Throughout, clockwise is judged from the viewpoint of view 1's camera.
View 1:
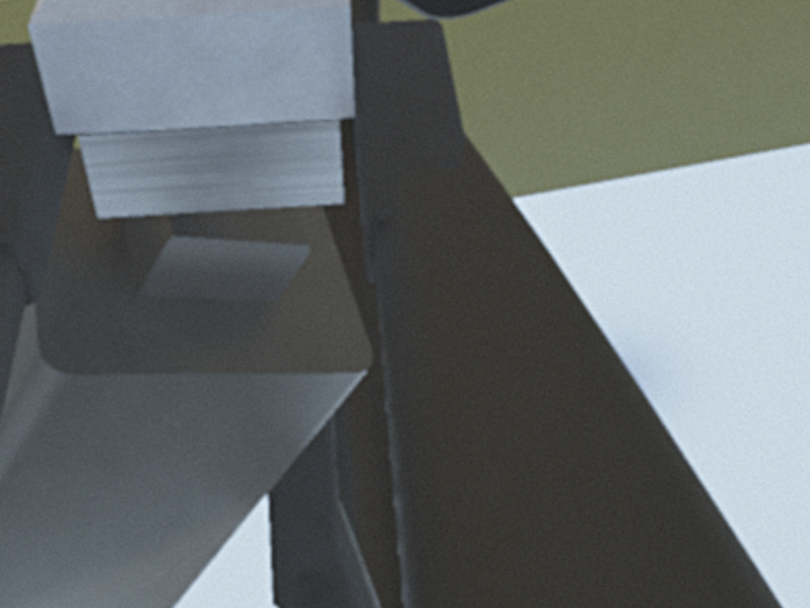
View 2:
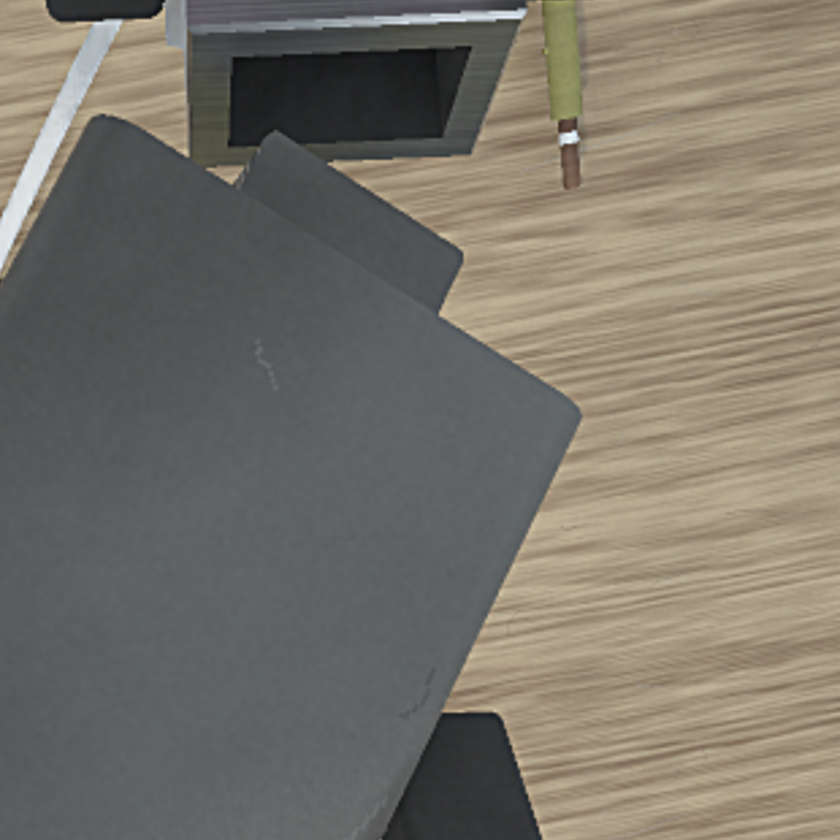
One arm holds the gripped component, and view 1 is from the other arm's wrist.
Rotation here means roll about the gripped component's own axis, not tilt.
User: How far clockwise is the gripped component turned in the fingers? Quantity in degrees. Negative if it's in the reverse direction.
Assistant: -15.7
